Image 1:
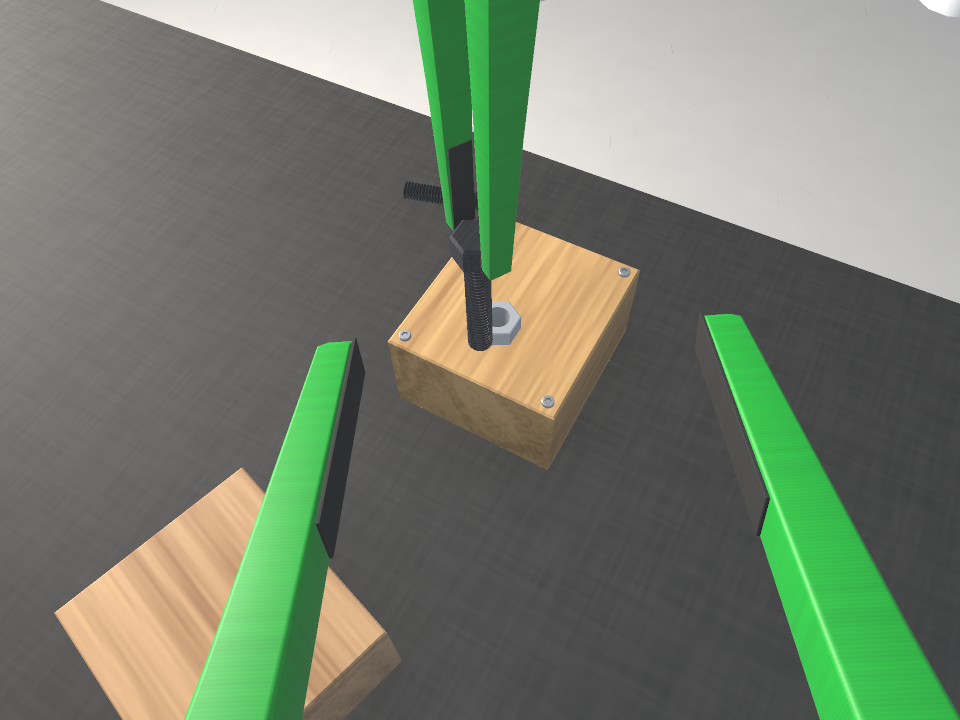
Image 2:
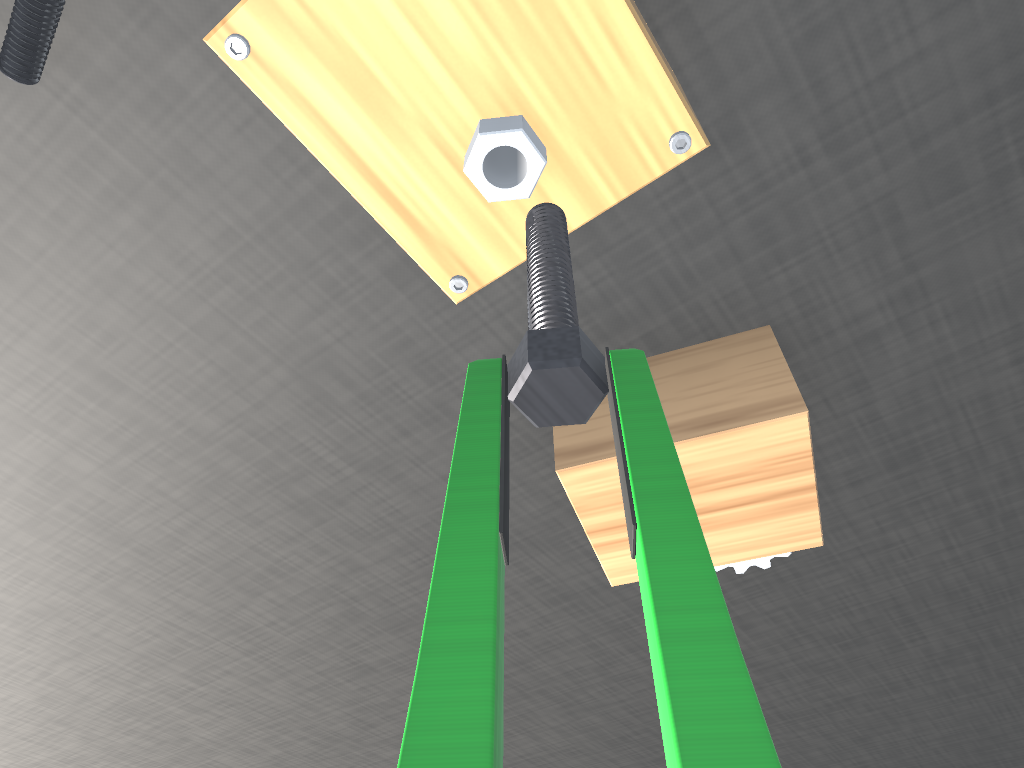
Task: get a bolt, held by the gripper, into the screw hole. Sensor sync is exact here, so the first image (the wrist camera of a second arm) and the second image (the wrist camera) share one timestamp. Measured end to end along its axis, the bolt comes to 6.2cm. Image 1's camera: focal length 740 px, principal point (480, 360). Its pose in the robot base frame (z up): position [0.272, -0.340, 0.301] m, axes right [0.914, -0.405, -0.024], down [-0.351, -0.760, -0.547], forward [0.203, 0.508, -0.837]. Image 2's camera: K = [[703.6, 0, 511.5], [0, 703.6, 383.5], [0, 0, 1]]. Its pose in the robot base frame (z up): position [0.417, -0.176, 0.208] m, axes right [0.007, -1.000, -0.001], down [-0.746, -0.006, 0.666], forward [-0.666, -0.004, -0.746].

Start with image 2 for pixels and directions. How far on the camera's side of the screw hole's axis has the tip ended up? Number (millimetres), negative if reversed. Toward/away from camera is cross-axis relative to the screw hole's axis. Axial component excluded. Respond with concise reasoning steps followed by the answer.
Image 2: tip at (545, 220), screw hole at (504, 167)
Image 1: tip at (480, 341), screw hole at (497, 317)
Let g be the gap along the axis, d the offset away from image 2's camera, and s the offset to the right in image 2
s ≈ 9.2 mm
In image 2 it looks 11.8 mm out along the axis: 0.42 g + 0.91 d - 0.06 s = 11.8
In image 1 it looks -9.8 mm out along the axis: 0.59 g - 0.37 d - 0.72 s = -9.8
Solving: g = 2.4 mm, d = 12.5 mm
So: -12.5

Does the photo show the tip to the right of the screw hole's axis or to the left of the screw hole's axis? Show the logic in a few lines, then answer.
Tip at (545, 220), screw hole at (504, 167)
Gap along the axis ≈ 2.4 mm
Pushed straight in, it lands at (545, 215)
Its miss has a component of 39.3 px to the right
Scale that way ≈ 4.26 px/mm
Offset = 39.3 / 4.26 = 9.2 mm
So: Right

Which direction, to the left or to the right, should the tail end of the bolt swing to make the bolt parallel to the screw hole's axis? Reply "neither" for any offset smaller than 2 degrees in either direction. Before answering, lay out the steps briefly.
Tip at (545, 220)
50 mm back along its center line: (555, 353)
If it were straight, that would be at (555, 353)
The difference has a component of 0.0 px to the right
At about 5.41 px/mm, that's 0.0 / 5.41 = 0.0 mm
Its tail end leans asin(0.0 / 50) = 0° that way
So: neither

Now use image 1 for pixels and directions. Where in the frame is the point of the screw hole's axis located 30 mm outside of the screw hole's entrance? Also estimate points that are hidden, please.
(497, 269)

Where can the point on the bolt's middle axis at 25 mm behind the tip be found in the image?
(478, 303)

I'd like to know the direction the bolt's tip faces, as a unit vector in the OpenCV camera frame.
[0.02, 0.55, 0.84]

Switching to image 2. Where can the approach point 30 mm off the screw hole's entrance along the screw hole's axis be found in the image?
(503, 234)

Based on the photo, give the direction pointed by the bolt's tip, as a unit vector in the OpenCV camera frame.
[0.00, -0.67, 0.75]

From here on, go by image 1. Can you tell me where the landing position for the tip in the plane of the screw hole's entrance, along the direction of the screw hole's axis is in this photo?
(480, 345)
